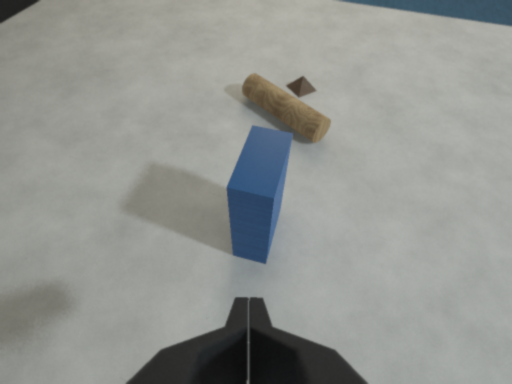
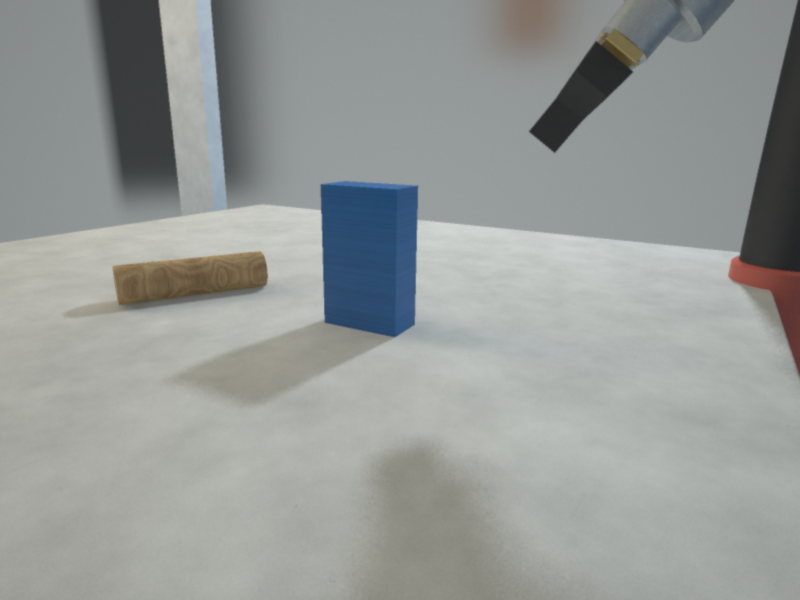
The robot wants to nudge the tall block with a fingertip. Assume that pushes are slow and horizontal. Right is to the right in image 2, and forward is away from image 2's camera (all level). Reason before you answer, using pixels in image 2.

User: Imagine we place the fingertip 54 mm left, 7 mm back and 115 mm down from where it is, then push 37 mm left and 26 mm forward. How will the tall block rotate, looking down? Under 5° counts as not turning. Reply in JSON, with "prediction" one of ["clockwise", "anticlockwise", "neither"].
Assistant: Center of mass: [369, 257]
Path: [452, 312] to [398, 300]
The line of the push goes through the center of mass.
That leaves almost no lever to turn it.
Answer: {"prediction": "neither"}
